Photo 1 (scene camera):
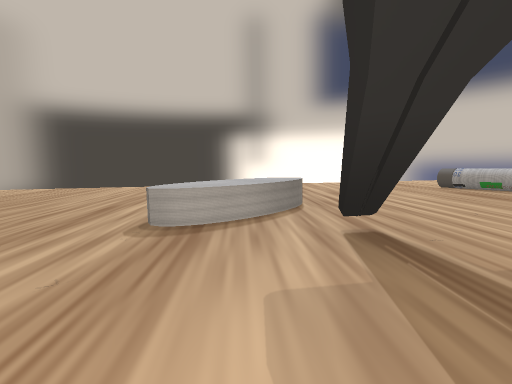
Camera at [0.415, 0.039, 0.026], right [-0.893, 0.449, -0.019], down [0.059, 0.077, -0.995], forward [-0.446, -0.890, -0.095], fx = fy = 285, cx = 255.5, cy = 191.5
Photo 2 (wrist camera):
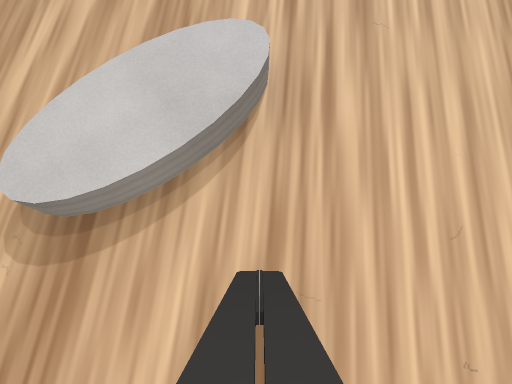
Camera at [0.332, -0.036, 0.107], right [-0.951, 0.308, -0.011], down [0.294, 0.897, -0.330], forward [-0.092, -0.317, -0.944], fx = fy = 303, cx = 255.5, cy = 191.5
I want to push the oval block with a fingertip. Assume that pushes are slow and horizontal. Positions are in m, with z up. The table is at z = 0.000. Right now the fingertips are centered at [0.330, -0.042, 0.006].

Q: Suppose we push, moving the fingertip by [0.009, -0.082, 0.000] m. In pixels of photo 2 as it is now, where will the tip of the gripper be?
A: [174, 83]

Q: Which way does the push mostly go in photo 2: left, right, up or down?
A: up

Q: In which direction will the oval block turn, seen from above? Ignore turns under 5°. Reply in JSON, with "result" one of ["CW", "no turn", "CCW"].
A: {"result": "CCW"}
